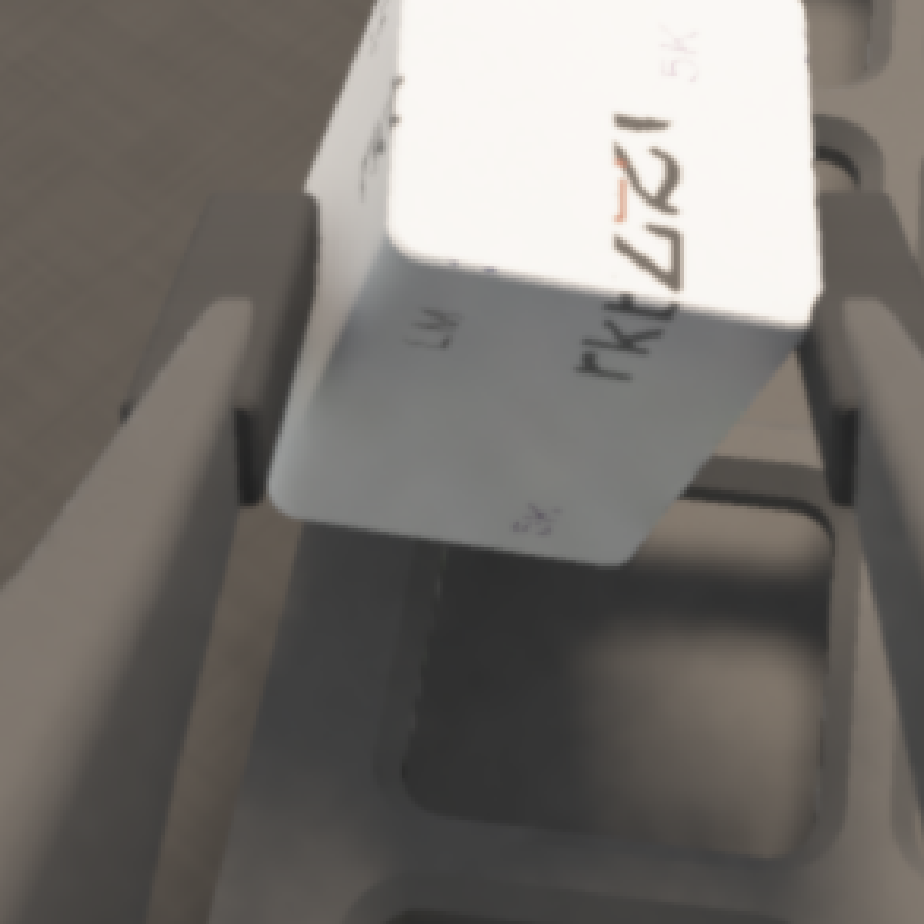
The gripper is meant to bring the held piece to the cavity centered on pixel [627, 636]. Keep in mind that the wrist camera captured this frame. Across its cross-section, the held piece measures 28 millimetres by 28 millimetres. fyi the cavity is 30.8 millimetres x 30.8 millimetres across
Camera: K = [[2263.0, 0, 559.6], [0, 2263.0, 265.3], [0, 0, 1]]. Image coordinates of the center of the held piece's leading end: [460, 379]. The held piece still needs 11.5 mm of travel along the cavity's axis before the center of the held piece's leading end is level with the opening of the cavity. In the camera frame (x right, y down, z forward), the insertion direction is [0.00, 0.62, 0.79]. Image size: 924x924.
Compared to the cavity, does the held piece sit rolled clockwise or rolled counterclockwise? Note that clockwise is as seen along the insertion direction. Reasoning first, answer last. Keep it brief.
Across its bottom, its midline runs from [281, 348] to [633, 408]
Matched to the cavity, that would run from [284, 328] to [631, 429]
So it's rolled about 8° counterclockwise
Answer: Counterclockwise
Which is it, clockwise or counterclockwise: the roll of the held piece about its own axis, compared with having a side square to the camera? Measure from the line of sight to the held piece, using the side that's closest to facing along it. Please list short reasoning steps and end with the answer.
Across its bottom, its midline runs from [281, 348] to [633, 408]
Square to the camera, that would run from [301, 290] to [619, 468]
So it's rolled about 23° counterclockwise
Answer: Counterclockwise
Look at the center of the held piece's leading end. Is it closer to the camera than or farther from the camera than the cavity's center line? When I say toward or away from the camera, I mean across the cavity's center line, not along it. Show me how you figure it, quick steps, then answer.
Bottom at [460, 379], cavity at [627, 636]
Gap along the axis ≈ 11.5 mm
Pushed straight in, it lands at [465, 461]
Its miss has a component of 177.1 px farther from the camera
Scale that way ≈ 11.02 px/mm
Offset = 177.1 / 11.02 = 16.1 mm
Answer: Farther
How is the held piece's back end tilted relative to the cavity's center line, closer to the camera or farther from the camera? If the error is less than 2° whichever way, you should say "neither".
Closer
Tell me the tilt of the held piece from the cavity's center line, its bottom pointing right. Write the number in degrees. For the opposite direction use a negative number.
-18
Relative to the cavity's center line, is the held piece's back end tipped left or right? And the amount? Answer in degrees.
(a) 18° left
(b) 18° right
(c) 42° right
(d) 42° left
b
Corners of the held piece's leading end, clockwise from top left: [295, 196], [632, 259], [634, 571], [265, 515]
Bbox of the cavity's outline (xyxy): [392, 447, 840, 851]
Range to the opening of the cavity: 17.5 cm
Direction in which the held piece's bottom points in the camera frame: [-0.30, 0.52, 0.80]
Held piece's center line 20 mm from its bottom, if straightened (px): [450, 214]
